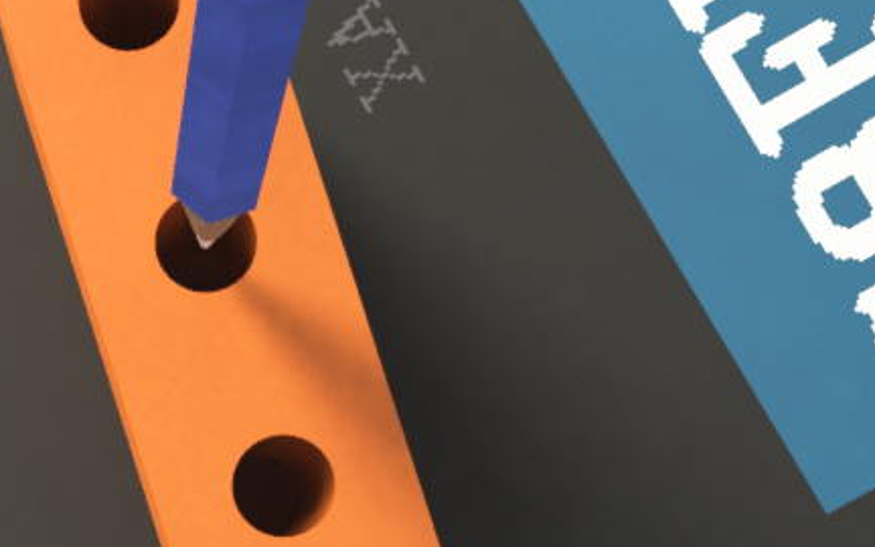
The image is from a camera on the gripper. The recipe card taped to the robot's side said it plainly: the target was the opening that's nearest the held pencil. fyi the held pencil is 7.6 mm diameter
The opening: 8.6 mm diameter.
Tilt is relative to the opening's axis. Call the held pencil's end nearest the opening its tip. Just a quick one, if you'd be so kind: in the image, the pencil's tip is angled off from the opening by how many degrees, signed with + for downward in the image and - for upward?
+13°
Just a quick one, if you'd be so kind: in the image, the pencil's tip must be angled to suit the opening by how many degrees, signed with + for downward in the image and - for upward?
-13°
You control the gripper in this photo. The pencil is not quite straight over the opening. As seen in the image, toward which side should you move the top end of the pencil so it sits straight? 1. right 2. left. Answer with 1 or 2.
2
